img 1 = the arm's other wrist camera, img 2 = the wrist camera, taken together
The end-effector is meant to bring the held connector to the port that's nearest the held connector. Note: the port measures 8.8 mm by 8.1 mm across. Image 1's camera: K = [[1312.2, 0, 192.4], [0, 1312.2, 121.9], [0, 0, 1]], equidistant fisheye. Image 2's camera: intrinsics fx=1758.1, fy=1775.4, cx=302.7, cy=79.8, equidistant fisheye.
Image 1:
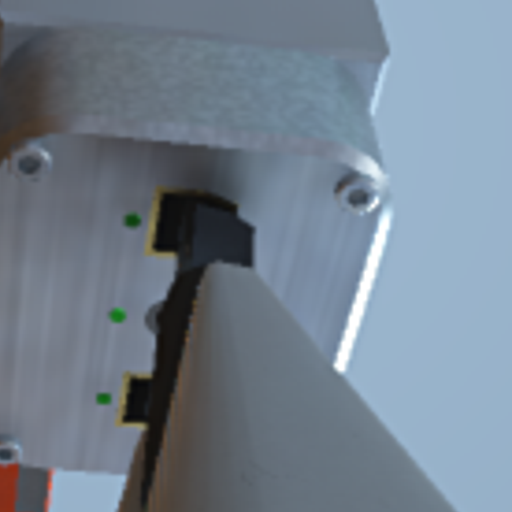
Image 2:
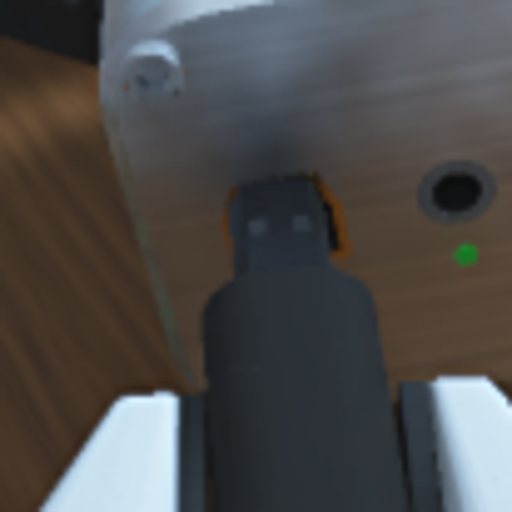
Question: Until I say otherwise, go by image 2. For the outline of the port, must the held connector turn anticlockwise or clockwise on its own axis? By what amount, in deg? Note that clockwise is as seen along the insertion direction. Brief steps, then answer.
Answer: Across its tip, its midline runs from [228, 214] to [322, 206]
Matched to the port, that would run from [229, 219] to [322, 201]
So it's rolled about 8° clockwise
=> Anticlockwise, 8 deg
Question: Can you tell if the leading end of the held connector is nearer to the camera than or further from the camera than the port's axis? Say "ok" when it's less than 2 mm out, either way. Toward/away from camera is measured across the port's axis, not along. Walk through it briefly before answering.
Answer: Image 2: tip at [275, 210], port at [283, 223]
Image 1: tip at [217, 236], port at [191, 225]
Let g be the gap along the axis, d the offset away from image 2's camera, and s the offset to the right in image 2
s ≈ -0.6 mm
In image 2 it looks -1.1 mm out along the axis: 0.62 g + 0.78 d = -1.1
In image 1 it looks 1.4 mm out along the axis: 0.64 g - 0.23 d + 0.73 s = 1.4
Solving: g = 1.8 mm, d = -2.9 mm
=> Nearer
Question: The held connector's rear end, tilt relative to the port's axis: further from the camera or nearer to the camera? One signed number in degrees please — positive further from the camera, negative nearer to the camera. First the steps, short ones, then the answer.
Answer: Tip at [275, 210]
30 mm back along its center line: [309, 493]
If it were straight, that would be at [295, 472]
The difference has a component of 23.1 px further from the camera
At about 9.54 px/mm, that's 23.1 / 9.54 = 2.4 mm
Its rear end leans asin(2.4 / 30) = 5° that way, so its tip points nearer to the camera
=> +5
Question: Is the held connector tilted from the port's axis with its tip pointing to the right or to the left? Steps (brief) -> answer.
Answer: Tip at [275, 210]
30 mm back along its center line: [309, 493]
If it were straight, that would be at [295, 472]
The difference has a component of 13.0 px to the right
At about 13.98 px/mm, that's 13.0 / 13.98 = 0.9 mm
Its rear end leans asin(0.9 / 30) = 2° that way, so its tip points to the left
=> Left
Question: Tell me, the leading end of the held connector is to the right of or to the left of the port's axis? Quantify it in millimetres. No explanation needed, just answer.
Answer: Left, 0.6 mm
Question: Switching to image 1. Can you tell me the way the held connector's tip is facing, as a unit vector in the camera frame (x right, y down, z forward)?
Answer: [0.05, -0.58, 0.81]
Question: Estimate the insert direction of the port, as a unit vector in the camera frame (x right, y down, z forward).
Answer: [-0.03, -0.58, 0.82]
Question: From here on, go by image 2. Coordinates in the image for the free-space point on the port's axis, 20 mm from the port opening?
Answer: [296, 385]
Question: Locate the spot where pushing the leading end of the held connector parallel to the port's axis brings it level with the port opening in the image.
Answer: [274, 197]
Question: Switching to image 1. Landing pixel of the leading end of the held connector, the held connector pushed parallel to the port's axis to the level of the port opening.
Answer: [216, 226]
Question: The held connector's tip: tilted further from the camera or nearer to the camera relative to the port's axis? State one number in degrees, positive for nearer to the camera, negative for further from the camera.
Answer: 0
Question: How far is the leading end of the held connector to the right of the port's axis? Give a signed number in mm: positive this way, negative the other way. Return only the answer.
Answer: +2.9
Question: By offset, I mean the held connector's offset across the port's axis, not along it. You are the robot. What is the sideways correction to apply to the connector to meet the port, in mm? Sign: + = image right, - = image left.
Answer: -2.9 mm
